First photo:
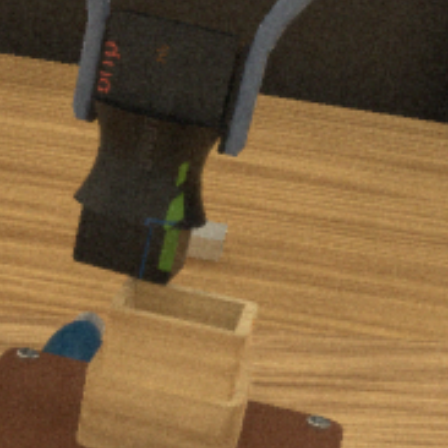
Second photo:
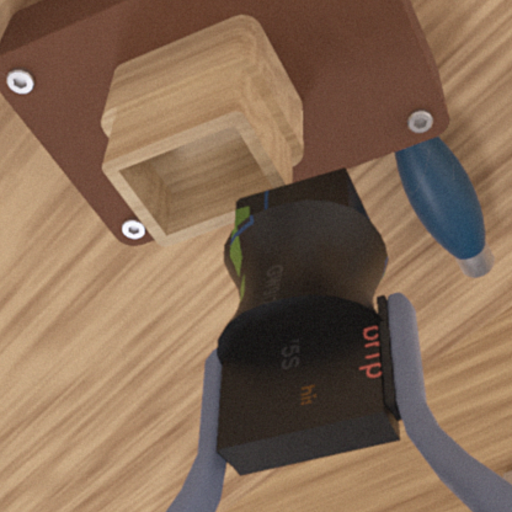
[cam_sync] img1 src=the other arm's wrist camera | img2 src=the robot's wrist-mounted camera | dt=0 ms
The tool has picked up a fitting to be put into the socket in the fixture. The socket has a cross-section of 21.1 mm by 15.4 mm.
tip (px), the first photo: [127, 266]
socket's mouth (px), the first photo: [185, 305]
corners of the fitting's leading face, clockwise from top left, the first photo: [74, 260], [92, 247], [179, 271], [165, 286]
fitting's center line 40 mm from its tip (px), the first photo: [173, 55]
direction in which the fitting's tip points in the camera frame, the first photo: [-0.19, 0.88, 0.43]
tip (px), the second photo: [305, 209]
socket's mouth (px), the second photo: [198, 183]
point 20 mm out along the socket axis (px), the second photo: [189, 265]
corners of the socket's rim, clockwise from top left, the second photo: [118, 170], [234, 124], [277, 195], [166, 235]
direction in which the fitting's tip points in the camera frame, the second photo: [-0.04, -0.72, 0.69]
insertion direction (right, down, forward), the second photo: [-0.04, -0.66, 0.75]
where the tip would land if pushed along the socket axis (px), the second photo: [305, 206]
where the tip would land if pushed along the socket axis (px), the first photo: [127, 270]
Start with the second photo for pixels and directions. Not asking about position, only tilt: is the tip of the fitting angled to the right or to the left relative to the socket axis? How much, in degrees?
0 degrees
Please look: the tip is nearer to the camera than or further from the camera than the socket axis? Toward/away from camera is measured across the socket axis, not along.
further
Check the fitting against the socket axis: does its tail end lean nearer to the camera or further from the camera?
further
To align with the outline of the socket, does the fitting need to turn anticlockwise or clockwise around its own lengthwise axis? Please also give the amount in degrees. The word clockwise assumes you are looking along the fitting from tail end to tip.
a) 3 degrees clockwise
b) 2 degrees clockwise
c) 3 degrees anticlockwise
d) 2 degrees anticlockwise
c
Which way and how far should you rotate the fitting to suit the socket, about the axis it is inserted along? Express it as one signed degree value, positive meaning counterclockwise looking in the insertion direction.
+3°
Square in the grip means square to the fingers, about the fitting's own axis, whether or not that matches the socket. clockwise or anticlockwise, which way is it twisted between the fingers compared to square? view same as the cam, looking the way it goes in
clockwise
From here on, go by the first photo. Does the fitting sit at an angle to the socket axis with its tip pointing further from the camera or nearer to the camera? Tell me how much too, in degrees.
nearer, 4 degrees
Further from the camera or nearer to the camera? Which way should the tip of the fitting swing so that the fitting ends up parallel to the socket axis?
further
